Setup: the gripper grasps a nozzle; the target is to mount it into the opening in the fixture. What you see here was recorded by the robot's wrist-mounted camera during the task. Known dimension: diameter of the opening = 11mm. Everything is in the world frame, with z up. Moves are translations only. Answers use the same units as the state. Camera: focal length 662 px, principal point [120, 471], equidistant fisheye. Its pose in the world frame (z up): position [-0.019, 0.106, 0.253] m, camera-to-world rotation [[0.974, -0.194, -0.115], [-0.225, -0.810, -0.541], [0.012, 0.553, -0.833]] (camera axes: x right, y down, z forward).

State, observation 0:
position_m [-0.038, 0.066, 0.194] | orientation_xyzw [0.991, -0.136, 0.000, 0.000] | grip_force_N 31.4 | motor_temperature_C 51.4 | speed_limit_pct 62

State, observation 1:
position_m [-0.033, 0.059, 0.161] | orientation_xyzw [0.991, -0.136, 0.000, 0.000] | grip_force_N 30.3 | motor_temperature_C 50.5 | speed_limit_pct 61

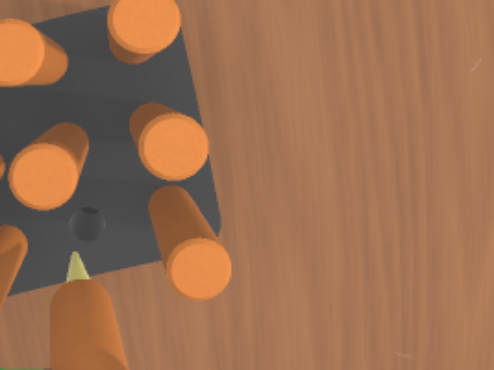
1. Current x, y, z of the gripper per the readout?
[-0.033, 0.059, 0.161]

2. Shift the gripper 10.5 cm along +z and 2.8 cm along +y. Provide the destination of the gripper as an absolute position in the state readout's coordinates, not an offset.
[-0.033, 0.087, 0.266]

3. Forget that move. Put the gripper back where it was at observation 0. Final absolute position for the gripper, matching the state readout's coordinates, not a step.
[-0.038, 0.066, 0.194]
